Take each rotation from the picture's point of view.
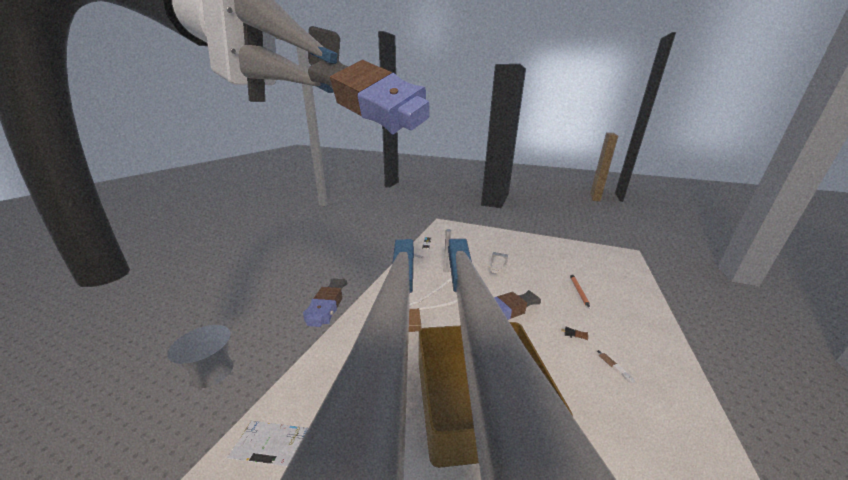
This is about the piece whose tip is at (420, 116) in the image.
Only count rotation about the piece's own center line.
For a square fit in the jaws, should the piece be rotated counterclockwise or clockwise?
Clockwise

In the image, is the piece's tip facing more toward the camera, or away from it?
Toward
